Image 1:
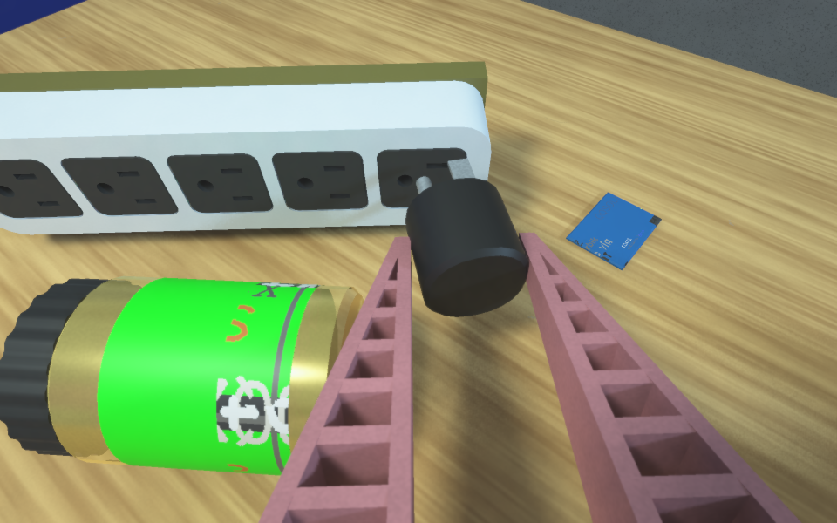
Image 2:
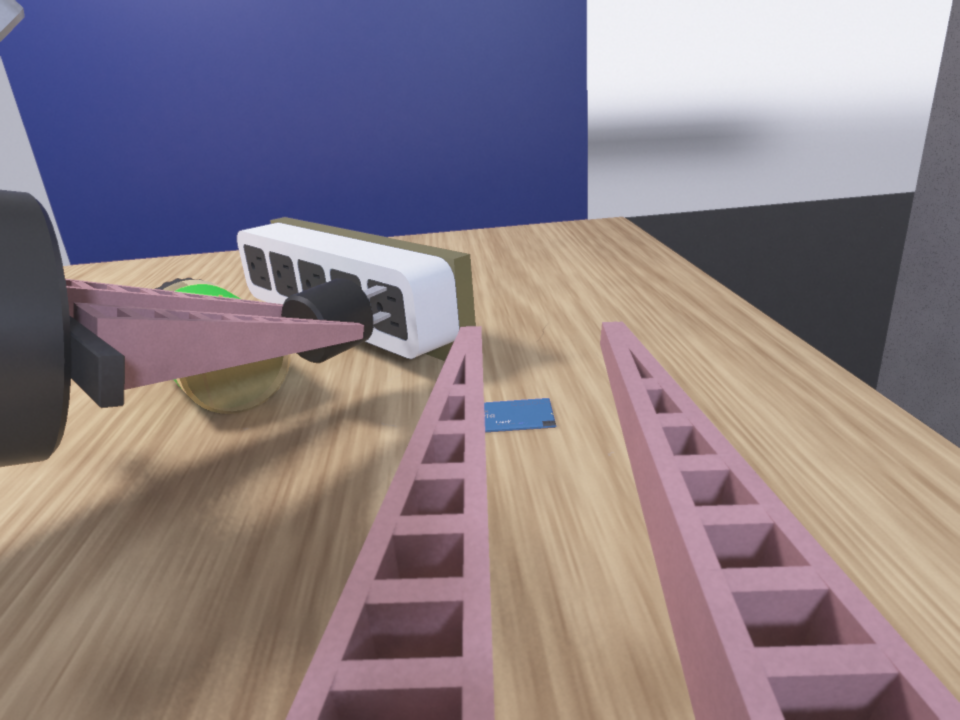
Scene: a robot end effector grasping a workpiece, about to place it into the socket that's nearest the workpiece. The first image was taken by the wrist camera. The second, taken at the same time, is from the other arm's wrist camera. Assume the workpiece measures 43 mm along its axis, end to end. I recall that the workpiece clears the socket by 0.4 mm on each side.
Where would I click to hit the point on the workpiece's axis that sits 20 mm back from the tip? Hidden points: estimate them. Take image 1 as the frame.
[456, 224]
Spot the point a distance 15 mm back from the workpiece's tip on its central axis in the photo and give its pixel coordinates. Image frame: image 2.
[352, 309]
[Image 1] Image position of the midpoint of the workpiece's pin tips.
[440, 178]
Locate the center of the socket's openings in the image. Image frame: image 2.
[386, 309]
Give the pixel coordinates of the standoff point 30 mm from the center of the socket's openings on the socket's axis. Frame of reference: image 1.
[424, 247]
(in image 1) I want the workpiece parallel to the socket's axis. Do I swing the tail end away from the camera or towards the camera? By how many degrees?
1 degree towards
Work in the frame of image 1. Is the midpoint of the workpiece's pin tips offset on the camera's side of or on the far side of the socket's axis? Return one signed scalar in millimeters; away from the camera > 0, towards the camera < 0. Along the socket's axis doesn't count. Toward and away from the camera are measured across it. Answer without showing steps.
-9
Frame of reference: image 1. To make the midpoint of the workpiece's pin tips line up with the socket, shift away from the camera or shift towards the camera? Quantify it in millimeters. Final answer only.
9 mm away
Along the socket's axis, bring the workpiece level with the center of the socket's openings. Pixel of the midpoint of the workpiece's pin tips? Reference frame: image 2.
[391, 294]
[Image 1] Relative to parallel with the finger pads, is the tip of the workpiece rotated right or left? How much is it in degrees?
10 degrees left
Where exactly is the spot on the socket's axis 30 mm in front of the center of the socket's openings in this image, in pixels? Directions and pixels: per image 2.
[333, 328]
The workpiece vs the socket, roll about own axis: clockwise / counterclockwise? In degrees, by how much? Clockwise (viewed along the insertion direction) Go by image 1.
1 degree counterclockwise
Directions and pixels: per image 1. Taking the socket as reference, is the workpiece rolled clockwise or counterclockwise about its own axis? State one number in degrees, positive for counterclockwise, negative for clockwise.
1
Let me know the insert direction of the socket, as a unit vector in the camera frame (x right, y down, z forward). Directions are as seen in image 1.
[-0.02, -0.79, 0.62]
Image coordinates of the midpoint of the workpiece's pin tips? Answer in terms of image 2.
[376, 299]
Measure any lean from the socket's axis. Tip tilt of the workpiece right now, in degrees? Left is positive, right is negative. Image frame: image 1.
+10°
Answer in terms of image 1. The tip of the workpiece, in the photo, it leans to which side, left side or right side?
left
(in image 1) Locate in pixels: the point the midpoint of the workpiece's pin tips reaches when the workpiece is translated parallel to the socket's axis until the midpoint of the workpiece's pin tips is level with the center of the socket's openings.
[439, 159]
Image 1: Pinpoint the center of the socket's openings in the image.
[422, 180]
